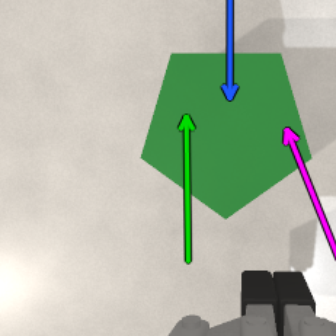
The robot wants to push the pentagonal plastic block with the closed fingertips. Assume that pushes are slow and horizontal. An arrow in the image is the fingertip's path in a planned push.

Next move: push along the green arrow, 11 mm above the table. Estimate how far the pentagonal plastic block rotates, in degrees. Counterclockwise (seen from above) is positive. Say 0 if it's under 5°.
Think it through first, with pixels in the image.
The push goes from (188, 261) to (186, 116).
In the image, it goes mostly up.
The center of mass is at (228, 131).
The push's line passes left of the center of mass.
Pushing up, left of the center of mass, turns it clockwise.
Answer: -31
